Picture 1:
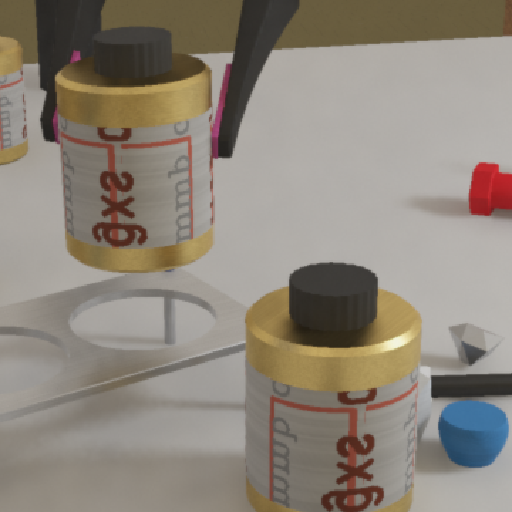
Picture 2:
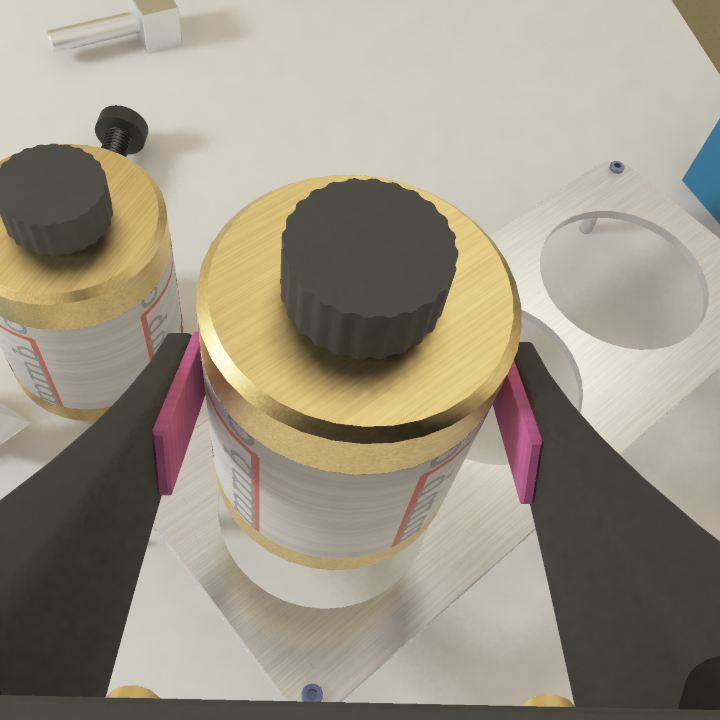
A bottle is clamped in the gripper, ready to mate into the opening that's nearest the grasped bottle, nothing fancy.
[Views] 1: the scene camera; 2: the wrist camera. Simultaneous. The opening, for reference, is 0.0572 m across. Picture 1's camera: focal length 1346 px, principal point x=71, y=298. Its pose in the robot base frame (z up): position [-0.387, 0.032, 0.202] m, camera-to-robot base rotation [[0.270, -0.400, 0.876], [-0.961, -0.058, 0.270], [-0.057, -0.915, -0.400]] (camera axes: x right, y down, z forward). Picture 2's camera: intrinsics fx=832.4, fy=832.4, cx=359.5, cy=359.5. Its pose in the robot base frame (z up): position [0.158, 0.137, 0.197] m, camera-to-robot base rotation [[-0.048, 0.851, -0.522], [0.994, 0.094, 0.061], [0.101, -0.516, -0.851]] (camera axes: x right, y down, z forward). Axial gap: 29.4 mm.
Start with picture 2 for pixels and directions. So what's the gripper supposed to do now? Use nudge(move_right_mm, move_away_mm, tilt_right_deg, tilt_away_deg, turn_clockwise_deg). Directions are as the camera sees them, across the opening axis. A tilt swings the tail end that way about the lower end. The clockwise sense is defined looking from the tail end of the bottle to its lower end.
nudge(0.0, 0.4, 0, 0, 0)
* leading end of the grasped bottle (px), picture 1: x=140, y=246
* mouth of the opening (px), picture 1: x=142, y=317
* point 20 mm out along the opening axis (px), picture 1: x=140, y=270
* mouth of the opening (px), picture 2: x=324, y=501
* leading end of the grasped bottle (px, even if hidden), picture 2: x=332, y=457
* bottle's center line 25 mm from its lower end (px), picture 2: x=341, y=409
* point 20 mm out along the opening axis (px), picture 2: x=330, y=471
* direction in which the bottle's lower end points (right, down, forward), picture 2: [-0.10, 0.52, 0.85]
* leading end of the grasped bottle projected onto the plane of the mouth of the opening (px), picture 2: x=324, y=503
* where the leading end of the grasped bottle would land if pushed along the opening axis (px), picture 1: x=142, y=317
